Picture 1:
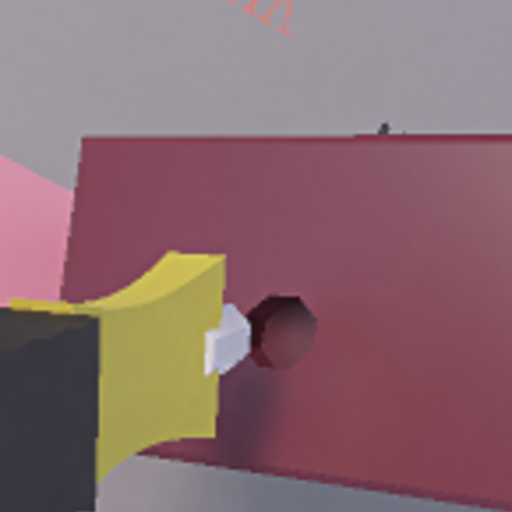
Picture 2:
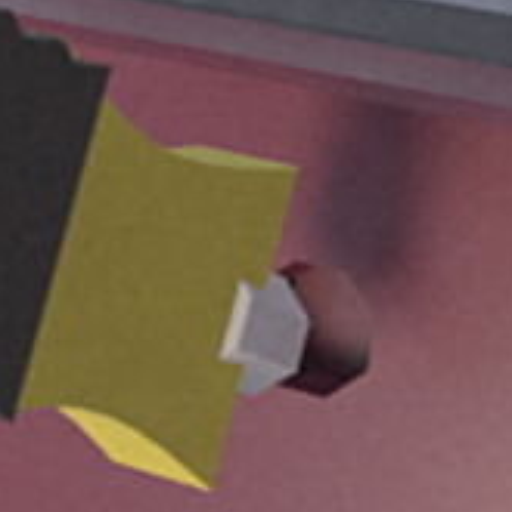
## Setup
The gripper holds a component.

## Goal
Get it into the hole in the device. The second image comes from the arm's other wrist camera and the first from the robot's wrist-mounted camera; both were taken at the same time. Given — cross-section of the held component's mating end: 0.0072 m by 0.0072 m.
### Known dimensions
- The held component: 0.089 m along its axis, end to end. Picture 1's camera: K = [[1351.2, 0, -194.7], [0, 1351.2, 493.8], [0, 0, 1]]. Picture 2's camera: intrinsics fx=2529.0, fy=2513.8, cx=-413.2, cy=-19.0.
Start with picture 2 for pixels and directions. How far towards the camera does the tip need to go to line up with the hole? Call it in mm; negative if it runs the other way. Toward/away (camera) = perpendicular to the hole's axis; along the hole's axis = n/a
-2.2
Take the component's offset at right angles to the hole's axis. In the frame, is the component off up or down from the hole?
up
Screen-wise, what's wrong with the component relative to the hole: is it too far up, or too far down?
It's too far up on the screen.
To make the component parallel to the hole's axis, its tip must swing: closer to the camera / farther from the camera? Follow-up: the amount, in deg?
closer, 7°
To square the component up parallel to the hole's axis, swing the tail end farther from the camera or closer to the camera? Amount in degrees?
farther, 7°
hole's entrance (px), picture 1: [278, 332]
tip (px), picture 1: [218, 335]
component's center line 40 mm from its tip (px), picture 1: [26, 413]
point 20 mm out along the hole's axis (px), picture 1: [210, 314]
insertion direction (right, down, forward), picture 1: [0.62, 0.00, 0.78]
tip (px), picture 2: [247, 331]
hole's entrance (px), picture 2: [309, 329]
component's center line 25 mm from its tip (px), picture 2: [70, 261]
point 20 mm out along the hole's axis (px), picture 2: [169, 366]
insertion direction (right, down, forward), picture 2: [0.63, 0.00, 0.78]
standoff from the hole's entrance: 13.4 mm
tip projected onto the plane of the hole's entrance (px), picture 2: [336, 309]
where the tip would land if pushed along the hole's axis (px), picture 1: [262, 346]
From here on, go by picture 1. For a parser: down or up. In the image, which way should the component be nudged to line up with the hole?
up
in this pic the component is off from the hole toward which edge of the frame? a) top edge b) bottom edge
b
